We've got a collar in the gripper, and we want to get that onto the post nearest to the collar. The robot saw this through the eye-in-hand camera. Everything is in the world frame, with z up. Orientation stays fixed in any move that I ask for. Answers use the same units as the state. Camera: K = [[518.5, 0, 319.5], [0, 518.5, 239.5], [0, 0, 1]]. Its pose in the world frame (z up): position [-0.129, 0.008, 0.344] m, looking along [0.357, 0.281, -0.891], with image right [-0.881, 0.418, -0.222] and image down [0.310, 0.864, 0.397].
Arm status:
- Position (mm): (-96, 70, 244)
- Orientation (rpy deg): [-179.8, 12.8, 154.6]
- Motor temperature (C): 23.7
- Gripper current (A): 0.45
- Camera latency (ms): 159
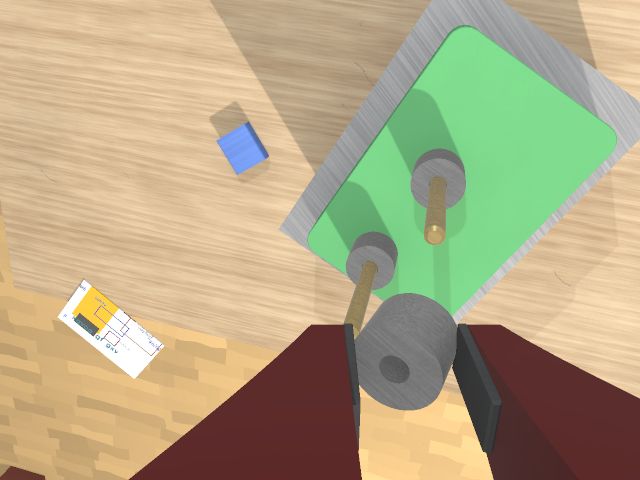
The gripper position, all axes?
(-96, 70, 244)
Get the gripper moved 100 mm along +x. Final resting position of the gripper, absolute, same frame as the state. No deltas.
(4, 70, 244)
